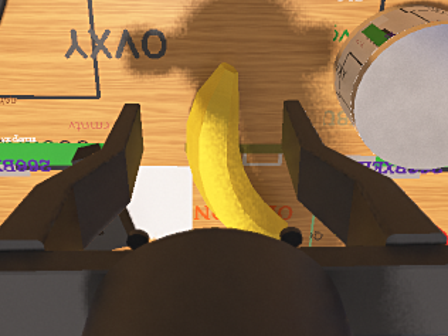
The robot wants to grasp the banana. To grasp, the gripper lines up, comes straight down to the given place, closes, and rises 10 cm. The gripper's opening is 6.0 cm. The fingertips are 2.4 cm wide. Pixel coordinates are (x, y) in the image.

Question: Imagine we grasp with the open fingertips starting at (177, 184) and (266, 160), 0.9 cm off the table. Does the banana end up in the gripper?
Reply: Yes.
